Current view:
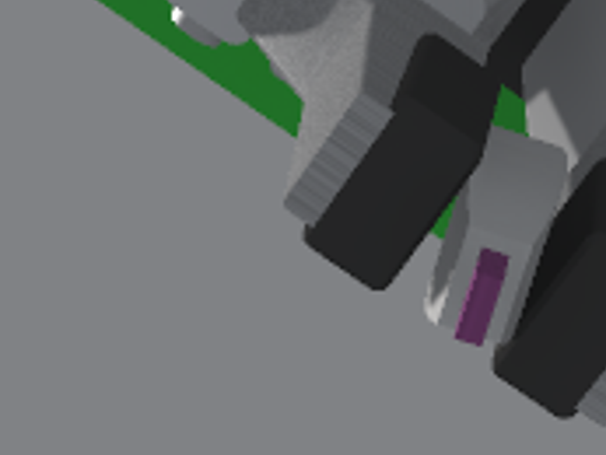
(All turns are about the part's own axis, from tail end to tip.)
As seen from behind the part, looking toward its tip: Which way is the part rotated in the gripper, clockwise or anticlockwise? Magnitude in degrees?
Clockwise, 18.0 degrees

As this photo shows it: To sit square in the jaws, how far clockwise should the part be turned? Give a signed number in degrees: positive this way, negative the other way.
18.0

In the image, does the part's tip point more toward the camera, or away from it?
Toward

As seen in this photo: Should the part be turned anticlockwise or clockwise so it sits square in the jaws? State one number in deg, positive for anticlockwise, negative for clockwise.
-18.0
